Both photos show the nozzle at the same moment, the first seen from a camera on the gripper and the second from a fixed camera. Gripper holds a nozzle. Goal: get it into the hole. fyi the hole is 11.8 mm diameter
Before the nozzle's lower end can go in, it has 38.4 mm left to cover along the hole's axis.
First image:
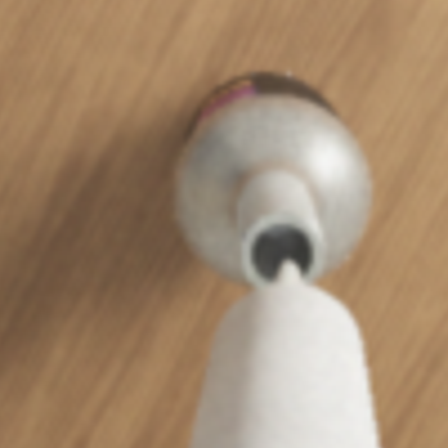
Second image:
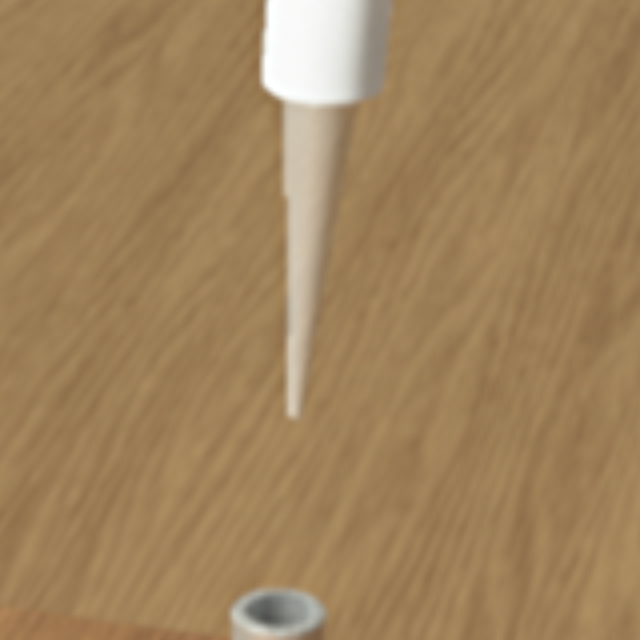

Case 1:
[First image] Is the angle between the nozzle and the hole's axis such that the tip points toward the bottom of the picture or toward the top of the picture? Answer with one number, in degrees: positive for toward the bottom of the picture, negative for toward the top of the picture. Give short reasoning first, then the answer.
Tip at (288, 269)
50 mm back along its center line: (286, 345)
If it were straight, that would be at (302, 345)
The difference has a component of 0.1 px toward the bottom of the picture
At about 7.58 px/mm, that's 0.1 / 7.58 = 0.0 mm
Its tail end leans asin(0.0 / 50) = 0° that way
=> 0

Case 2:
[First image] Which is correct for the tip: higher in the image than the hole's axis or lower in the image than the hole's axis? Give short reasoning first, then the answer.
Tip at (288, 269), hole at (282, 254)
Gap along the axis ≈ 38.4 mm
Pushed straight in, it lands at (281, 229)
Its miss has a component of 25.3 px toward the top of the picture
Scale that way ≈ 5.35 px/mm
Offset = 25.3 / 5.35 = 4.7 mm
=> higher

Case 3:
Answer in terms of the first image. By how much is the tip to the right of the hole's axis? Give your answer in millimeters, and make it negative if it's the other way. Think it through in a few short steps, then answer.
Tip at (288, 269), hole at (282, 254)
Gap along the axis ≈ 38.4 mm
Pushed straight in, it lands at (281, 229)
Its miss has a component of 1.0 px left
Scale that way ≈ 5.46 px/mm
Offset = 1.0 / 5.46 = 0.2 mm
=> -0.2

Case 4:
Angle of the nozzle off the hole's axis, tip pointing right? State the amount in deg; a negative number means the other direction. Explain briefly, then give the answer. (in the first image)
Tip at (288, 269)
50 mm back along its center line: (286, 345)
If it were straight, that would be at (302, 345)
The difference has a component of 15.7 px left
At about 7.89 px/mm, that's 15.7 / 7.89 = 2.0 mm
Its tail end leans asin(2.0 / 50) = 2° that way, so its tip points right
=> 2
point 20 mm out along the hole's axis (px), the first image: (285, 275)
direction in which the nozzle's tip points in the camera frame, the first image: [0.02, 0.01, 1.00]
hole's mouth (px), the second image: (279, 610)
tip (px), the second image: (295, 415)
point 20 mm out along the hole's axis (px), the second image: (283, 504)
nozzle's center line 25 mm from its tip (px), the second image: (308, 270)
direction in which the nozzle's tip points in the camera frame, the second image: [-0.02, 0.82, 0.57]
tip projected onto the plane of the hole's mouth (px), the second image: (287, 623)
